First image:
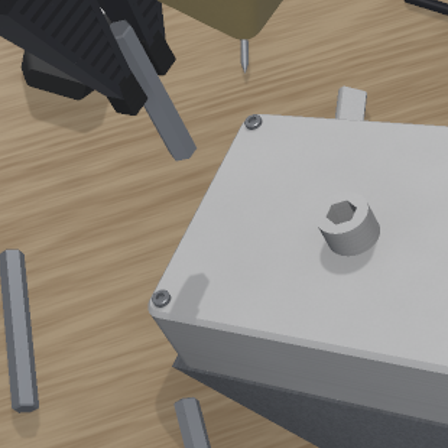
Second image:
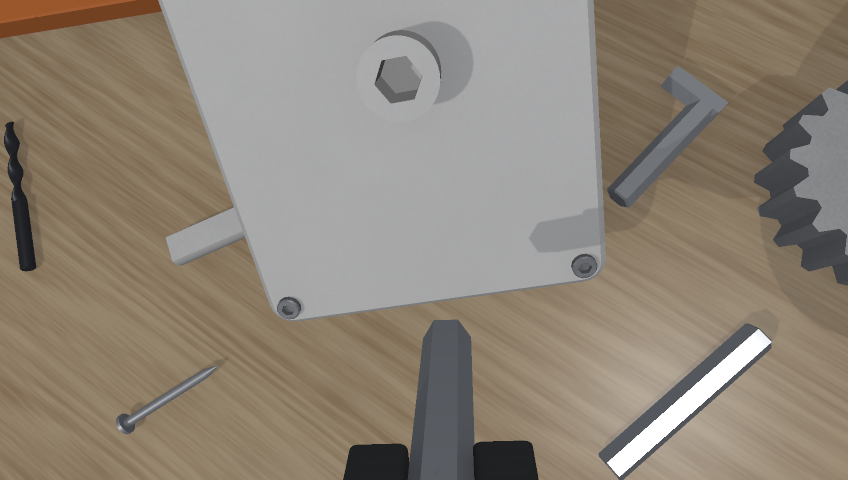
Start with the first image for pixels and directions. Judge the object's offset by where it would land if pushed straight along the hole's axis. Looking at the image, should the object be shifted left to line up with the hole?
No
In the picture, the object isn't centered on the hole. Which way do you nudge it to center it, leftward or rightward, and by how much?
Rightward, 30.2 mm
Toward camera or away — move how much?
27.1 mm toward the camera.
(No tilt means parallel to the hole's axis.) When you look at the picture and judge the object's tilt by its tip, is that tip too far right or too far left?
The tip is too far left.
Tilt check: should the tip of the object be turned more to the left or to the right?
right
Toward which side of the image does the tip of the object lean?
Left
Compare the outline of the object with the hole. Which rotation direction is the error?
Clockwise
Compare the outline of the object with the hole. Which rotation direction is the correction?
Counterclockwise
